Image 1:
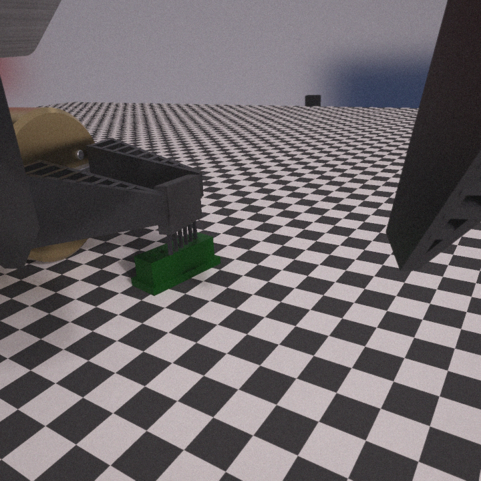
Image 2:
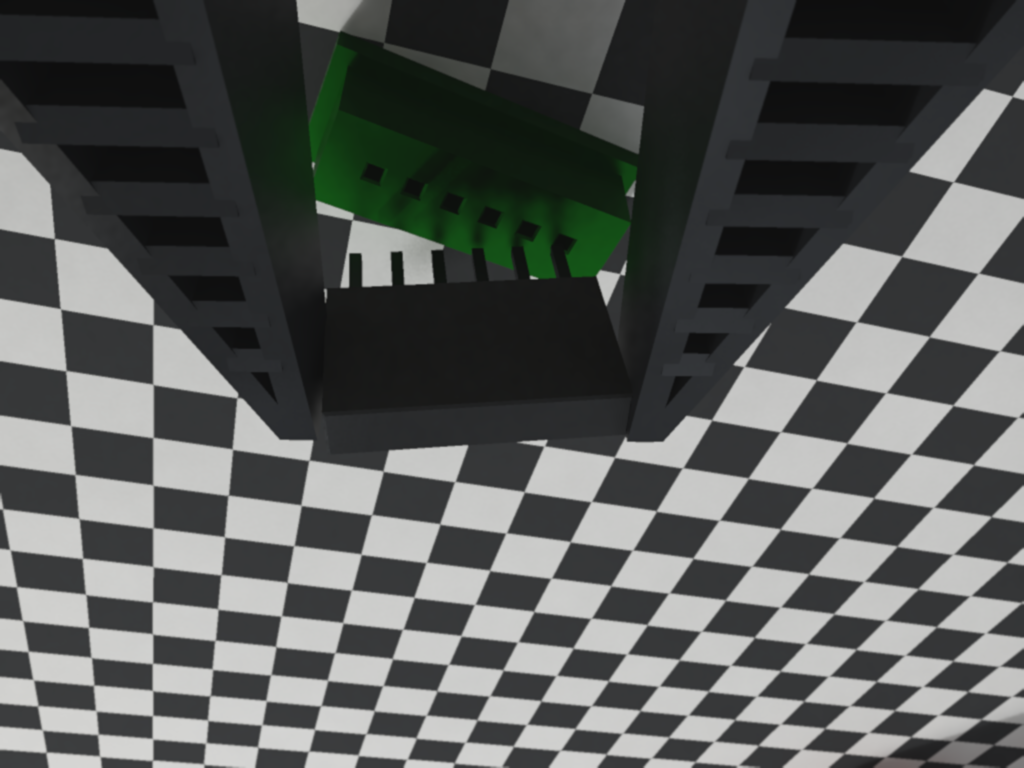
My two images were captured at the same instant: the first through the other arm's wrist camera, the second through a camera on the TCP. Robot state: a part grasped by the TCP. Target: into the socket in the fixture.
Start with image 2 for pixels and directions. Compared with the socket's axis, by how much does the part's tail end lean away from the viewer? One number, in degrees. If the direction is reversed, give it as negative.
-2
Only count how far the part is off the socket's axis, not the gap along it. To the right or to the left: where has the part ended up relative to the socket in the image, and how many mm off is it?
To the left, 2 mm
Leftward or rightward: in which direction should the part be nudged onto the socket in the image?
Rightward
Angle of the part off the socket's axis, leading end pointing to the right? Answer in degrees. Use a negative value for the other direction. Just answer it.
-5
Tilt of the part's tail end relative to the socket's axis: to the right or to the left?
Right
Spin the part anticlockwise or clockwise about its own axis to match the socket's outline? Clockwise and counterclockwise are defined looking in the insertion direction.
Clockwise
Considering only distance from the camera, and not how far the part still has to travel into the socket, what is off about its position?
It is too far from the camera
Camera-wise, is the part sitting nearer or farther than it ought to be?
farther
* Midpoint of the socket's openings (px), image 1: (175, 246)
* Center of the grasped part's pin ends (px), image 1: (183, 246)
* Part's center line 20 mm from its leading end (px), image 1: (180, 203)
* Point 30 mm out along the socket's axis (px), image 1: (168, 184)
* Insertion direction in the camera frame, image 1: [0.05, 0.92, 0.38]
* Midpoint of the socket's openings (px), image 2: (472, 210)
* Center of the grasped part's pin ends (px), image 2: (457, 253)
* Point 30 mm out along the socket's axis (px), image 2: (471, 380)
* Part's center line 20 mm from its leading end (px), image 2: (471, 357)
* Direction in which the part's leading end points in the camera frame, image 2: [-0.13, -0.67, 0.73]
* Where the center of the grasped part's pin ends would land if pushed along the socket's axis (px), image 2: (457, 247)
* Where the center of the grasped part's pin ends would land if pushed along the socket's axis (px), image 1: (184, 248)
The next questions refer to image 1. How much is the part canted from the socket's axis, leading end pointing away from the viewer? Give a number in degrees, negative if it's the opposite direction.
-6
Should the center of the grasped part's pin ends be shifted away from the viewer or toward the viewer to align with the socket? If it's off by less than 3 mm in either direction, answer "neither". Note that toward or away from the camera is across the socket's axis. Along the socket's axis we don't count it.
Away
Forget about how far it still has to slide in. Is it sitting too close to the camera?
Yes
